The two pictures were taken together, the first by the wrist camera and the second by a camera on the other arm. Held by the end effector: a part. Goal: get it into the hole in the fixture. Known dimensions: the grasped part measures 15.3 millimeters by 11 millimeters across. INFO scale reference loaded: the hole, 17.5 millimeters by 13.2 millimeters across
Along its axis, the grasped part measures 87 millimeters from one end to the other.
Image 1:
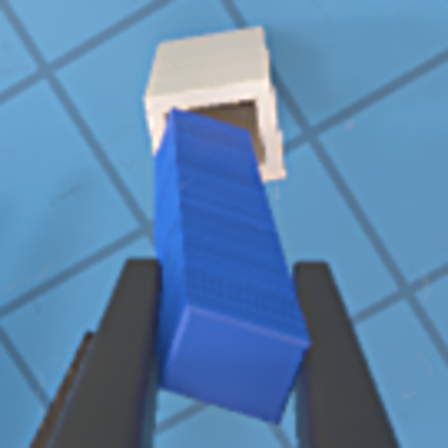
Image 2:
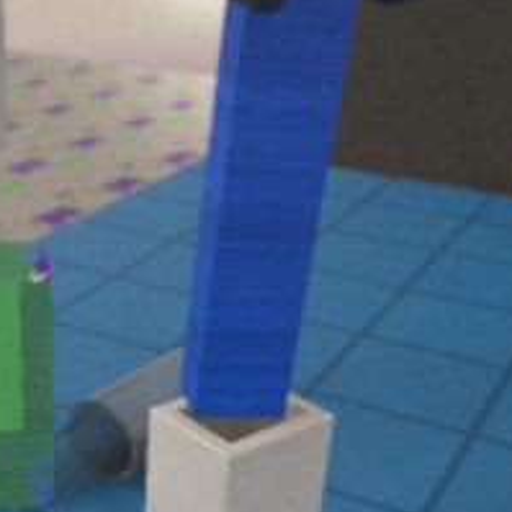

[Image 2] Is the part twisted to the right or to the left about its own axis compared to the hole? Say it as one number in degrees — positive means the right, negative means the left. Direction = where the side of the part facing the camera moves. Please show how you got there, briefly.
Across its tip, its midline runs from x=189, y=404 to x=271, y=404
Matched to the hole, that would run from x=199, y=413 to x=260, y=395
So it's rolled about 29° to the left
Answer: -29

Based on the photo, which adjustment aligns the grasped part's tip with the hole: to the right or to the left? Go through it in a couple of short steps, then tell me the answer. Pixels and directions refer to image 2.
Tip at x=230, y=404, hole at x=241, y=410
Gap along the axis ≈ 2.1 mm
Pushed straight in, it lands at x=229, y=415
Its miss has a component of 11.7 px to the left
Scale that way ≈ 5.94 px/mm
Offset = 11.7 / 5.94 = 2.0 mm
Answer: Right

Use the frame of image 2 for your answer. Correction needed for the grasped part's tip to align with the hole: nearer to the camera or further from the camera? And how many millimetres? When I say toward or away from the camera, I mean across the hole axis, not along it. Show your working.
Image 2: tip at x=230, y=404, hole at x=241, y=410
Image 1: tip at x=200, y=143, hole at x=215, y=138
Let g be the gap along the axis, d the offset away from image 2's camera, and s the offset to the right in image 2
s ≈ -2.0 mm
In image 2 it looks 0.9 mm out along the axis: 0.88 g + 0.48 d = 0.9
In image 1 it looks 1.2 mm out along the axis: 0.31 g - 0.79 d + 0.53 s = 1.2
Solving: g = 2.1 mm, d = -2.0 mm
Answer: Further, 2.0 mm

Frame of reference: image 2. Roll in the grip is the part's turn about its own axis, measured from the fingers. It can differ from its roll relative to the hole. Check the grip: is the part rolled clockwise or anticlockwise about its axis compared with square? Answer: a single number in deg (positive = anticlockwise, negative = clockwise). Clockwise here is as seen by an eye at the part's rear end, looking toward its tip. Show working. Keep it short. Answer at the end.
Across its tip, its midline runs from x=189, y=404 to x=271, y=404
Square in the fingers, that would run from x=194, y=410 to x=265, y=398
So it's rolled about 18° clockwise
Answer: -18

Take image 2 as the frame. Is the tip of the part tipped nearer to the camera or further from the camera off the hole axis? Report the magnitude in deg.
Nearer, 3°

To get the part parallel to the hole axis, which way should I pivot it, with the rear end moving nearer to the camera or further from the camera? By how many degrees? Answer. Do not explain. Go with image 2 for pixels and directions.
Nearer, 3°
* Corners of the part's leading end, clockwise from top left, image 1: x=173, y=108, x=244, y=131, x=227, y=179, x=157, y=156
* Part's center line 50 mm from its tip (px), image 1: x=215, y=246
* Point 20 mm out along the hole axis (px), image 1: x=213, y=173
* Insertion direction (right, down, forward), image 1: [0.04, -0.13, 0.99]
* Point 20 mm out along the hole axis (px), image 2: x=252, y=301
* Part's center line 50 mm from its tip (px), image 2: x=275, y=95
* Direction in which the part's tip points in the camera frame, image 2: [-0.07, 0.88, 0.46]
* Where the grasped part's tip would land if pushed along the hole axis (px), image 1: x=201, y=140

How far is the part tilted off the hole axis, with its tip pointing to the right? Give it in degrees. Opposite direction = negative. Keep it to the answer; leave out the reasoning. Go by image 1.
-4

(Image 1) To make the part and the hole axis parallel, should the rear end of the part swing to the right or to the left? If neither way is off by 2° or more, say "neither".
Left
